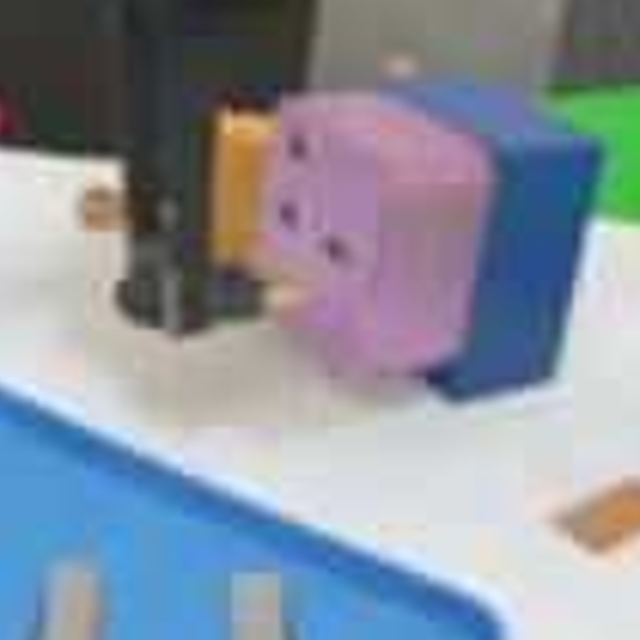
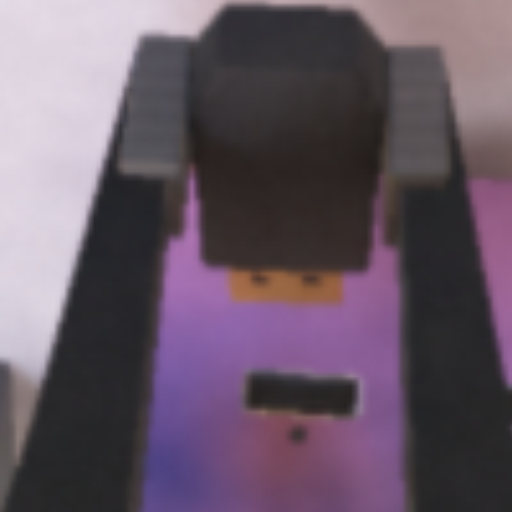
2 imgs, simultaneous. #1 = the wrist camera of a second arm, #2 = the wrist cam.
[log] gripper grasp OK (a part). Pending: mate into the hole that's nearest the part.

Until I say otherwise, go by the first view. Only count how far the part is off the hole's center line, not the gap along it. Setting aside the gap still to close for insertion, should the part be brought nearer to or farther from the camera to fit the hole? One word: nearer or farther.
nearer

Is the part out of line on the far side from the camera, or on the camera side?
On the far side from the camera, 1.3 mm.

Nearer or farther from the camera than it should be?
farther

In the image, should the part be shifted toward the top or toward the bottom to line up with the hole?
Toward the top

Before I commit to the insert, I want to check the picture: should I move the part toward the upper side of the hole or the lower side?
Move it toward the upper side in the picture.

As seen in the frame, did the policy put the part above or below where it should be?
Below

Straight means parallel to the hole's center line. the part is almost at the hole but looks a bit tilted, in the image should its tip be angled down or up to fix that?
its tip should be angled up.
